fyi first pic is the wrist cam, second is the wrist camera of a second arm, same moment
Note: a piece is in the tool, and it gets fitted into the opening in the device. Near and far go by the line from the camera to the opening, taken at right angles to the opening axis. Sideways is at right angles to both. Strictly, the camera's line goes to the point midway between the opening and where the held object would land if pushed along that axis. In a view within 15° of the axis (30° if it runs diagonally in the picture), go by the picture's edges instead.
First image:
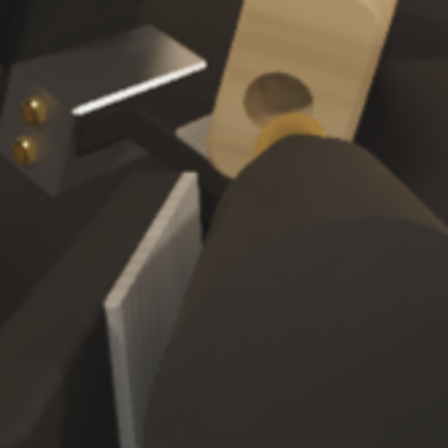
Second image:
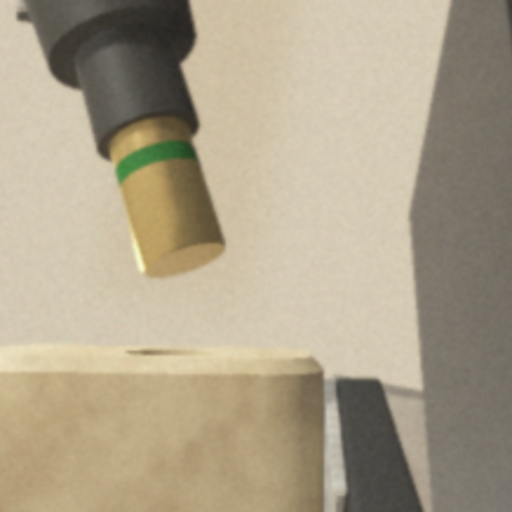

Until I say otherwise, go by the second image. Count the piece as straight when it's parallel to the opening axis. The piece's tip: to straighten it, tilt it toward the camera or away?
Away, by 15°.

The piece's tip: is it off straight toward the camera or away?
Toward, by 15°.

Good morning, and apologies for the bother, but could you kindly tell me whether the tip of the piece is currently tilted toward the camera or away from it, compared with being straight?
Toward

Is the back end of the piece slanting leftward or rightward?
It slants leftward.

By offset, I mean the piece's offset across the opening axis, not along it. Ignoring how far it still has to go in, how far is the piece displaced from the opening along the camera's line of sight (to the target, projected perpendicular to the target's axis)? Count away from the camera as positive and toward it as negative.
+4 mm
